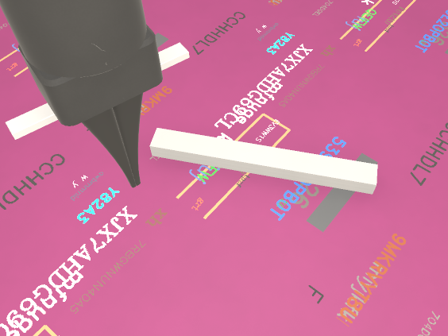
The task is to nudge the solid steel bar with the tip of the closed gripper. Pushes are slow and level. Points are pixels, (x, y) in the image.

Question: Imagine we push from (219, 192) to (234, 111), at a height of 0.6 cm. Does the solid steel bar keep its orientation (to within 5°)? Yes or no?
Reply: No
